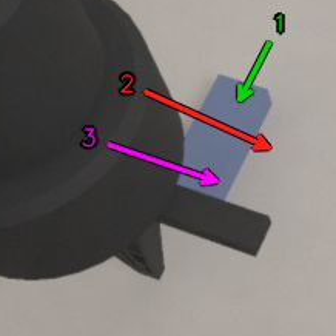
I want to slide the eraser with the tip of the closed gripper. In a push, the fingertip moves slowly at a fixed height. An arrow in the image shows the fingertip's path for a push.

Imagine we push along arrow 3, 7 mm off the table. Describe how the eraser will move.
It slides, and turns counterclockwise by about 40° (seen from above).
